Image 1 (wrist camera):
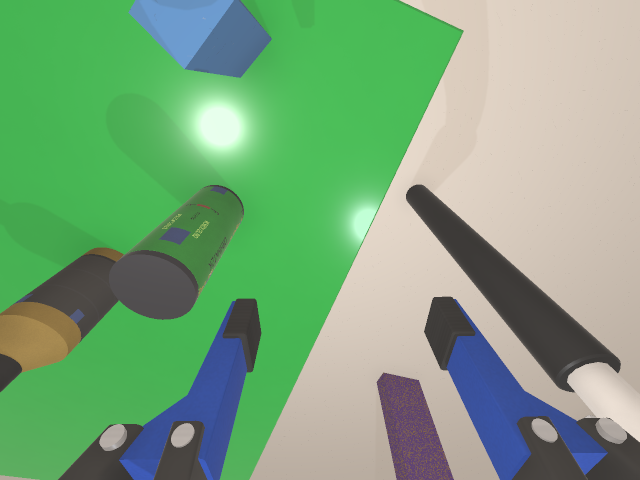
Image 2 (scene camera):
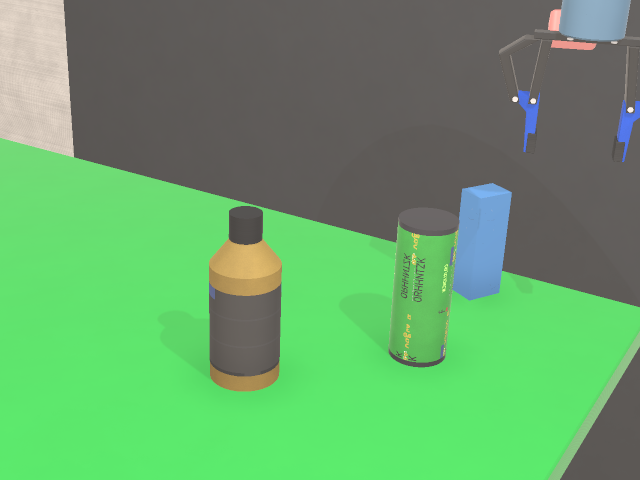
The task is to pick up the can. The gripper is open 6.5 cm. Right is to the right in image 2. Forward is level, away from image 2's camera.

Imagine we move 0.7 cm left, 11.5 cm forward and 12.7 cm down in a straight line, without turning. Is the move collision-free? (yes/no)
no
